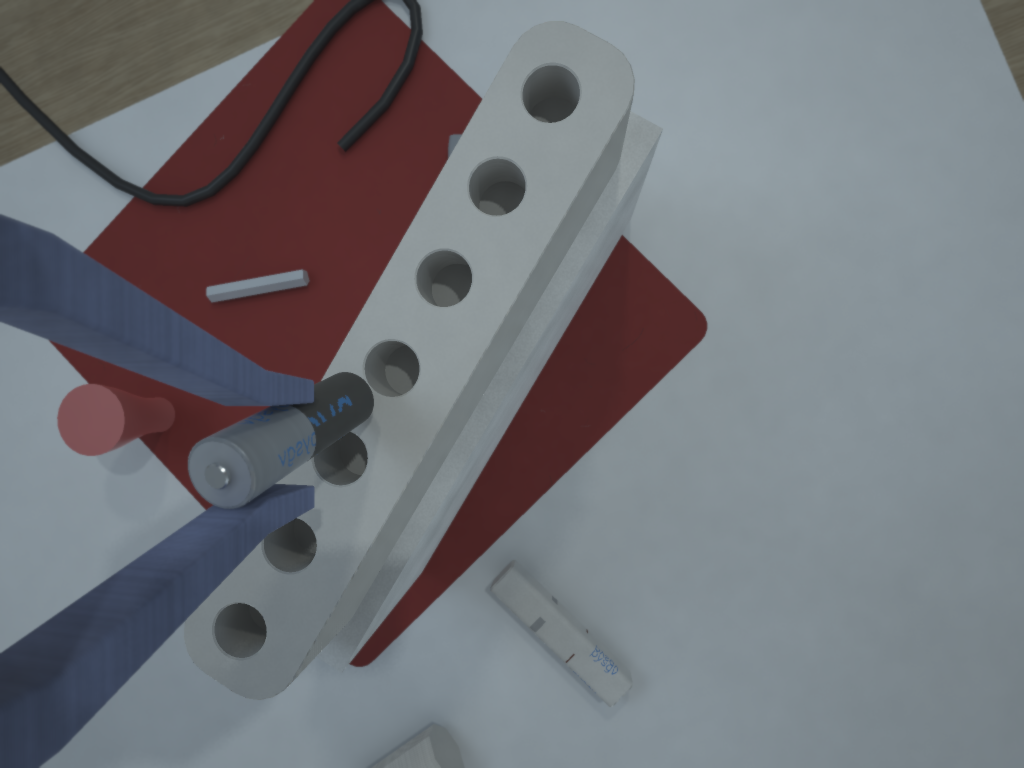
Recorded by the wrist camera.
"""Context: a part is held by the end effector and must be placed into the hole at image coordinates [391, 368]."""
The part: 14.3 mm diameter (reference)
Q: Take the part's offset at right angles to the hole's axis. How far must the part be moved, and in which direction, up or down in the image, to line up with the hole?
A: 7.8 mm up
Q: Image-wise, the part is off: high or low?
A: Low
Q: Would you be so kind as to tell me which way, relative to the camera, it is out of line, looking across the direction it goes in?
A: Away from the camera
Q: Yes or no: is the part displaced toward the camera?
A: No
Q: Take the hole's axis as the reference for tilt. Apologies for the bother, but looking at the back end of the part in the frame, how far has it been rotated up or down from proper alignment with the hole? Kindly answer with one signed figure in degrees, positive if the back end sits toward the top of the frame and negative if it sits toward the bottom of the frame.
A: -15.0°
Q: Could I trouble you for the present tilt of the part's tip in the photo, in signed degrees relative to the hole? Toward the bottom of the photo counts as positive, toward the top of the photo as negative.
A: -15.0°
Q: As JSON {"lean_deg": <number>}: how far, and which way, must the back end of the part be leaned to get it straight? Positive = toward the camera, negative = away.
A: {"lean_deg": 8.5}
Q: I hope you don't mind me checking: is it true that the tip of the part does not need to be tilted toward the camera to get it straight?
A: Yes
